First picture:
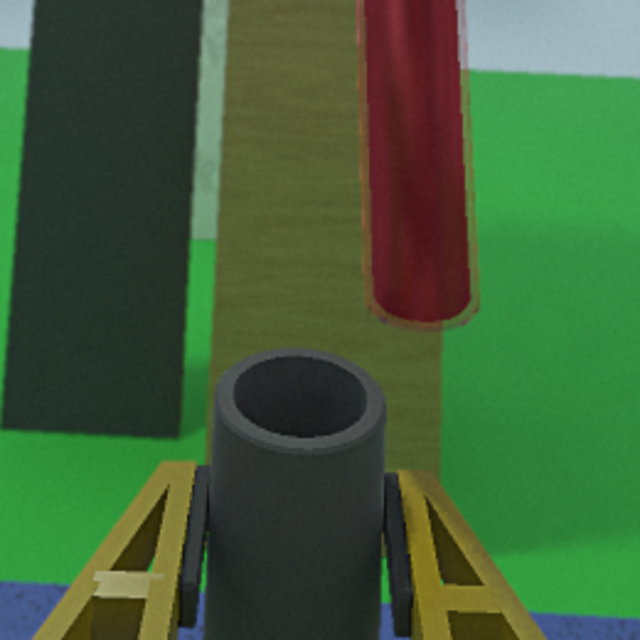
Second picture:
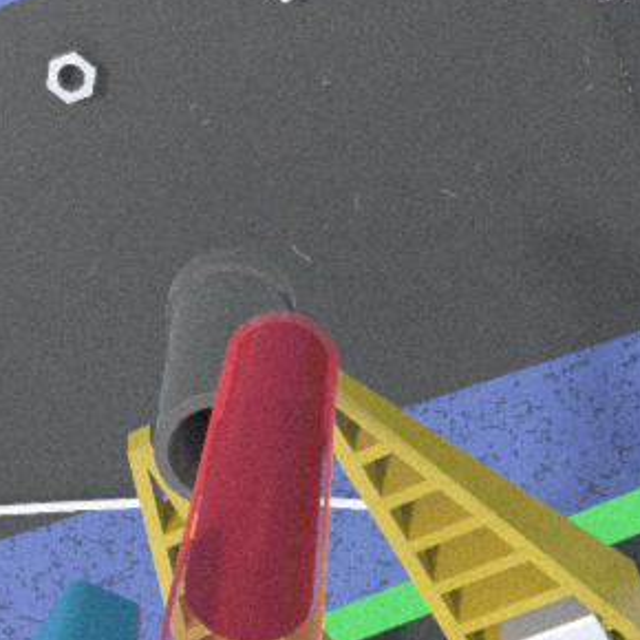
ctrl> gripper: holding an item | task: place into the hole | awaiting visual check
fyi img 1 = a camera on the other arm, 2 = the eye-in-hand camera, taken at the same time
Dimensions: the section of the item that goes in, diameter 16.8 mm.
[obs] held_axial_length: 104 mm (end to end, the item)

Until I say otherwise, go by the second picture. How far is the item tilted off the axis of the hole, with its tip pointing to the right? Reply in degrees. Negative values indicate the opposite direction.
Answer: 4
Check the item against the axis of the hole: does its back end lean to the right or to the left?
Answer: left
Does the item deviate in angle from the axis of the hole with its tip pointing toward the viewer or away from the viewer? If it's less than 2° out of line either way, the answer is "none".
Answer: none
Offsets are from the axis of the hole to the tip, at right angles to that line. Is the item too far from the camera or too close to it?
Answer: Too close to the camera, by 20.2 mm.
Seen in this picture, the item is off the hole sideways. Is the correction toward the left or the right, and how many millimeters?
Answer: Toward the left, 8.9 mm
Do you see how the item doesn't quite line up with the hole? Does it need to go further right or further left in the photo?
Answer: It needs to go further left.
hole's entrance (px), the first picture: [300, 393]
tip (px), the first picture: [422, 307]
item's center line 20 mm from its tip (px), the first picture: [416, 162]
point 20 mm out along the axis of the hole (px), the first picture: [306, 232]
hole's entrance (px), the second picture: [222, 453]
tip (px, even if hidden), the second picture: [282, 359]
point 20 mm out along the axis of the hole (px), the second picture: [218, 525]
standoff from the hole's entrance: 5.2 mm
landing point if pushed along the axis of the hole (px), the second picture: [281, 343]
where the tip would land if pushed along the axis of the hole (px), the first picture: [421, 346]
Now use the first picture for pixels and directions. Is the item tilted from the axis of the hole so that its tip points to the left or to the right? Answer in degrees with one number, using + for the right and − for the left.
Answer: 3
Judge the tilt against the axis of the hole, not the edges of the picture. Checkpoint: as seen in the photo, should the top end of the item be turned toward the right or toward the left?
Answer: right
